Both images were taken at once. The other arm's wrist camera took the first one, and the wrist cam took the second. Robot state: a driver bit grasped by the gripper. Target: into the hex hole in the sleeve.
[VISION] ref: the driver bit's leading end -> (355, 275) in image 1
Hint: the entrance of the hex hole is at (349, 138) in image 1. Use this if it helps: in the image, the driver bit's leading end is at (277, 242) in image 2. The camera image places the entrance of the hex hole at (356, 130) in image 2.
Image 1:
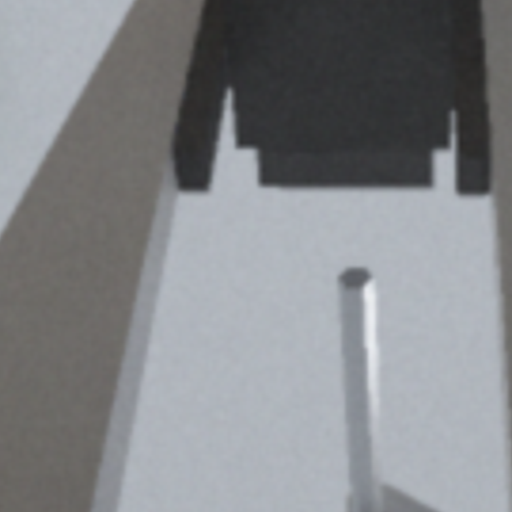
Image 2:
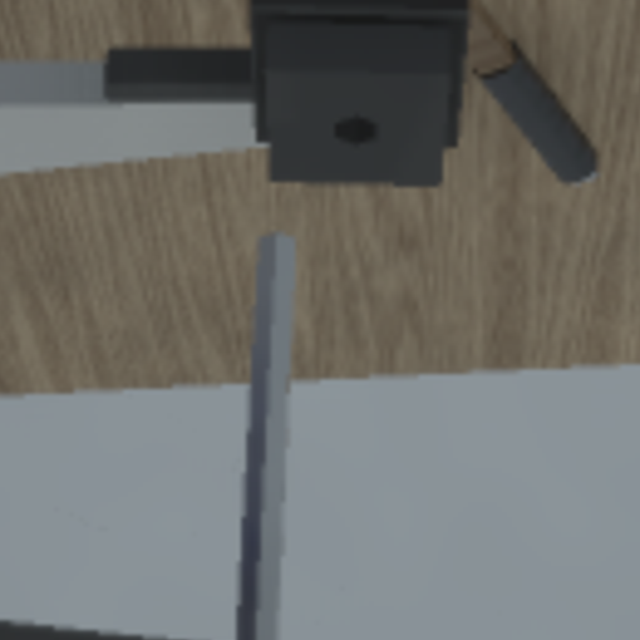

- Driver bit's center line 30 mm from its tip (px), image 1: (365, 486)
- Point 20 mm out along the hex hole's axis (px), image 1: (355, 302)
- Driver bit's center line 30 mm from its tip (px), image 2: (258, 603)
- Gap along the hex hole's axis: 11.3 mm
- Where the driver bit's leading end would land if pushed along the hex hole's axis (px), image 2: (284, 125)
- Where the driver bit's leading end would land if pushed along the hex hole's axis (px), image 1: (352, 178)
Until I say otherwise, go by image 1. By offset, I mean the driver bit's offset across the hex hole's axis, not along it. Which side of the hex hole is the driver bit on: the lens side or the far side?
the lens side
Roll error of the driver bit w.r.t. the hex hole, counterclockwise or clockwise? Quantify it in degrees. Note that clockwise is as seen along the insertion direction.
Hard to tell from this view: somewhere between 19.0° clockwise and 10.0° counterclockwise. I'd look again from closer, or from another side.
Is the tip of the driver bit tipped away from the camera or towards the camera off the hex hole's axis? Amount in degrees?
Towards, 0.1°
